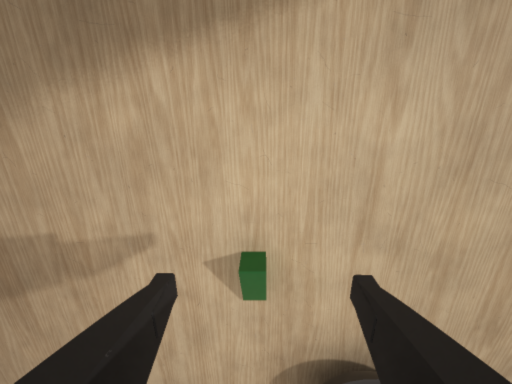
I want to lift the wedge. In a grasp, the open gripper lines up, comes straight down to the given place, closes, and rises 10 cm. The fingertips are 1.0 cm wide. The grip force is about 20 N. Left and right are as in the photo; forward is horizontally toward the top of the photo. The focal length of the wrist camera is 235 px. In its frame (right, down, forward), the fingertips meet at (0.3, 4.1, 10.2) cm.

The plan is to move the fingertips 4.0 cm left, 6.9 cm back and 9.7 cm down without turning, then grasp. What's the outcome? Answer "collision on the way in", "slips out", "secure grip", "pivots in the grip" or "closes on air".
collision on the way in

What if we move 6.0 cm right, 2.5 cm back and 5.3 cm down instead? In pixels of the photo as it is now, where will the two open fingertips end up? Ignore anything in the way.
(294, 262) and (407, 262)

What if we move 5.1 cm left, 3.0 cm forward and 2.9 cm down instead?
(92, 197) and (237, 197)

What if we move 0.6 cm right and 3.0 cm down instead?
(206, 247) and (342, 248)

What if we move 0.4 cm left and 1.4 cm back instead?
(171, 308) and (338, 310)
